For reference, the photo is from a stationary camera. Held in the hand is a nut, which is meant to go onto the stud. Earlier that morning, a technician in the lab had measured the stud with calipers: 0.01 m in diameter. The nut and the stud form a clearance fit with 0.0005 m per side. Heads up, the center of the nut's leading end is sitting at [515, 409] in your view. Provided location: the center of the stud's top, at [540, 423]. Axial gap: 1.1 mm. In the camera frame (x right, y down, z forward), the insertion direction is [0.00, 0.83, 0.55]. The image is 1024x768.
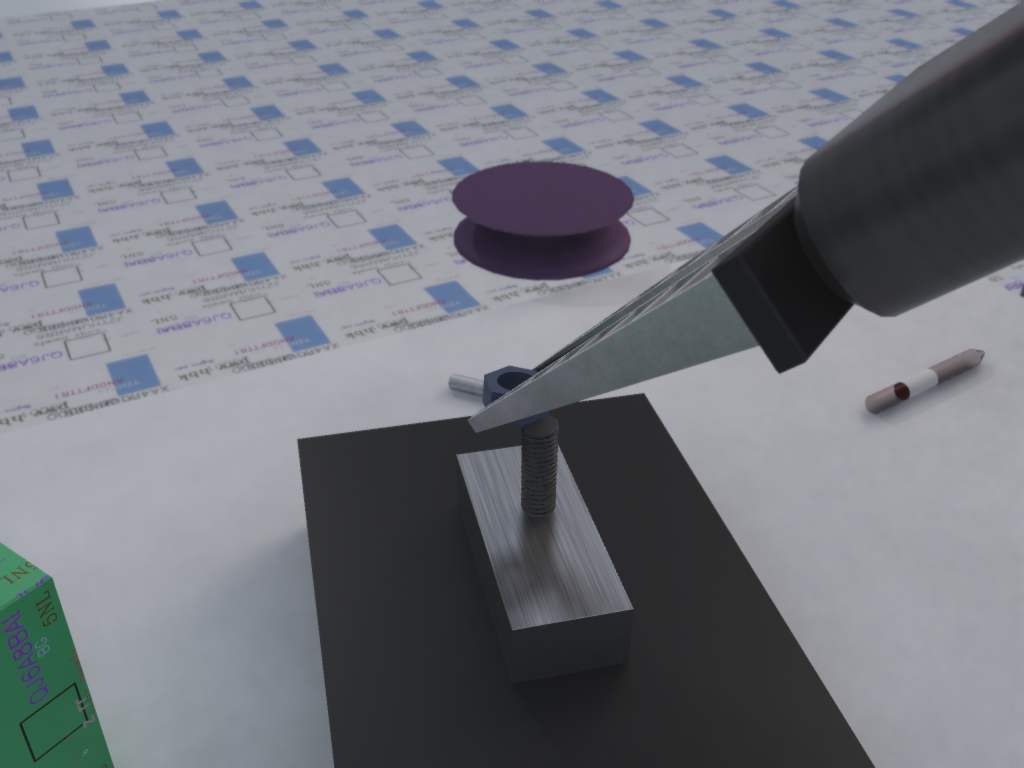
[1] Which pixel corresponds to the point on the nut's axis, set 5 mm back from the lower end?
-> [516, 393]
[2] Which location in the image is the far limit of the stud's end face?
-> [540, 412]
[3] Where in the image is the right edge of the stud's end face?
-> [558, 423]
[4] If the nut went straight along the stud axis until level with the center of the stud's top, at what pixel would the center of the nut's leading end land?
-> [515, 412]
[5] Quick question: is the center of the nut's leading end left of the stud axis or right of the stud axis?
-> left
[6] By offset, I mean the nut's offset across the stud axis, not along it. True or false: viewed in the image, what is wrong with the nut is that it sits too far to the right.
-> False
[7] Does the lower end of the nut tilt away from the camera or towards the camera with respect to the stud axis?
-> towards
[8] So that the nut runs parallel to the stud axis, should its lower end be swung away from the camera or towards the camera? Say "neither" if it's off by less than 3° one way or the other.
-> away
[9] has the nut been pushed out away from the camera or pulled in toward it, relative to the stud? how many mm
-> pushed out away from the camera, 5 mm
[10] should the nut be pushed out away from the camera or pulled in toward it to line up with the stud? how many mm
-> pulled in toward the camera, 5 mm
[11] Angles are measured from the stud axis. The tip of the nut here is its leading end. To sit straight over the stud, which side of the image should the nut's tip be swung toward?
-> Right
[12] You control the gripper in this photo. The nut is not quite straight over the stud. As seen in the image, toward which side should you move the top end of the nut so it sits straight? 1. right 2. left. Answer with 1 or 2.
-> 2
